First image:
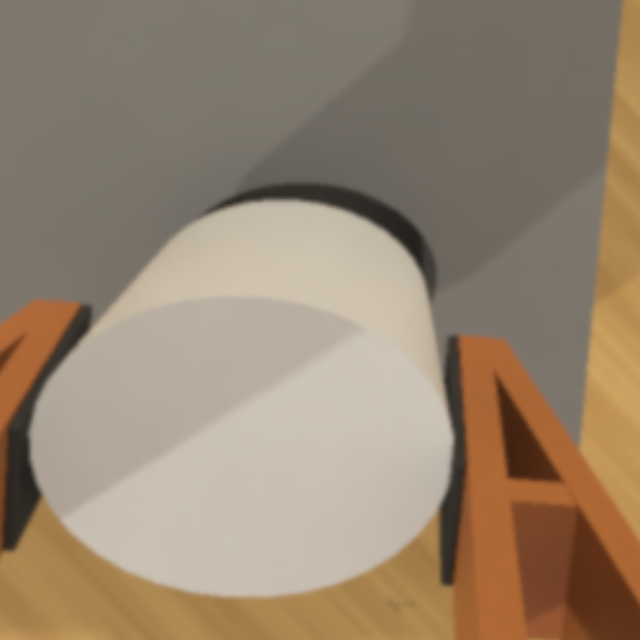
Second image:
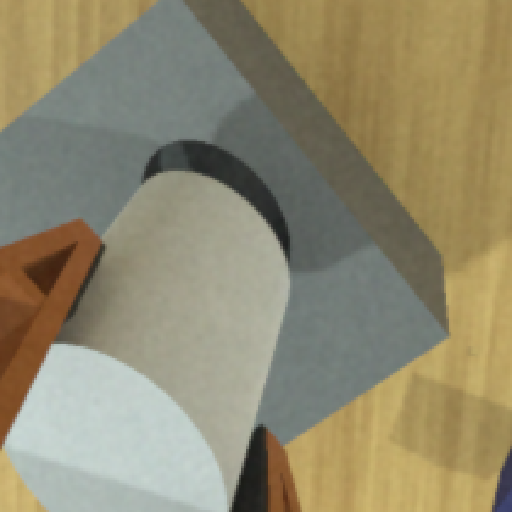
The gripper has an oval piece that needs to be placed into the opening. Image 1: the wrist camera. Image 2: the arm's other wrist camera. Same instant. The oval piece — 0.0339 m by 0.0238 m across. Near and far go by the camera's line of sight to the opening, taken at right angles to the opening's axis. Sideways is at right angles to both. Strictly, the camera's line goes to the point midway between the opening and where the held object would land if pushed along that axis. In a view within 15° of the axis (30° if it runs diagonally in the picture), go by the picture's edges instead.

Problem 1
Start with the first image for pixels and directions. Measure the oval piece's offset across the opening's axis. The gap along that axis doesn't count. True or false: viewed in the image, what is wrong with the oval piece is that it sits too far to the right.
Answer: False
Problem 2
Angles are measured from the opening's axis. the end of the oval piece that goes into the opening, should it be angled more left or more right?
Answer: left
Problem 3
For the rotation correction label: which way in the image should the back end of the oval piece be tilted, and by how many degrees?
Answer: Right, 4°
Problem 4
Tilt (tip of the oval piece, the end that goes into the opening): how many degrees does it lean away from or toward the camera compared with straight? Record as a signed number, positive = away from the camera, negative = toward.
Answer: 4°
